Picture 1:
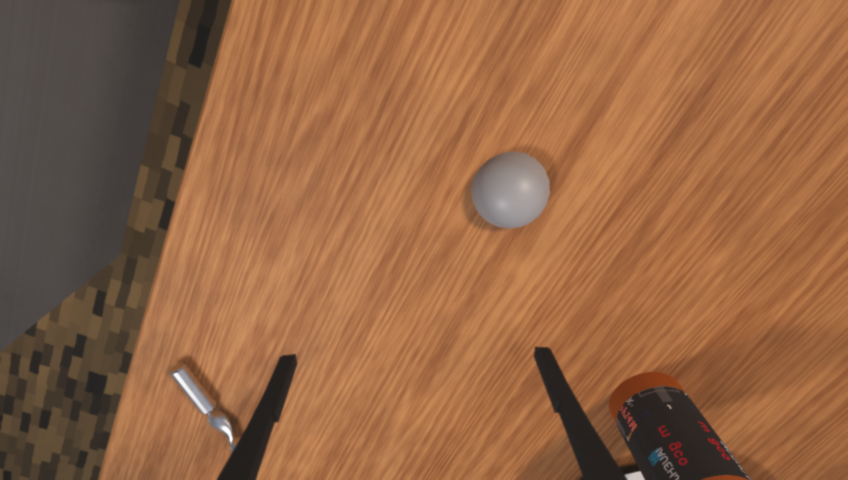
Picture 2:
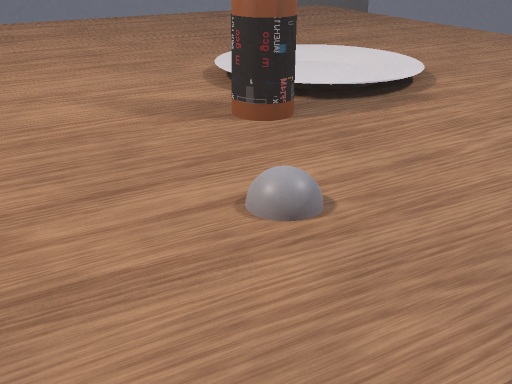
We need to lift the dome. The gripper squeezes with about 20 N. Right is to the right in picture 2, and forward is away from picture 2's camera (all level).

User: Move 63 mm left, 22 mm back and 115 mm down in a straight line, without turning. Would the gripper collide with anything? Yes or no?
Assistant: No
